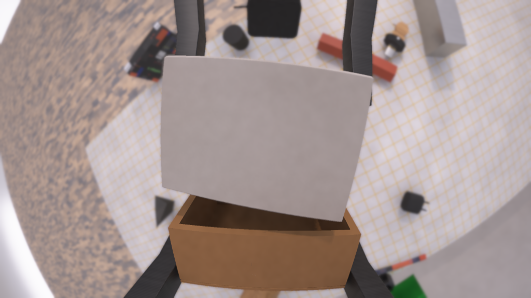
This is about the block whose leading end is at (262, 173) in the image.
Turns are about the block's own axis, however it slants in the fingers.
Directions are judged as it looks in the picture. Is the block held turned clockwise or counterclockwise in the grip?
Clockwise
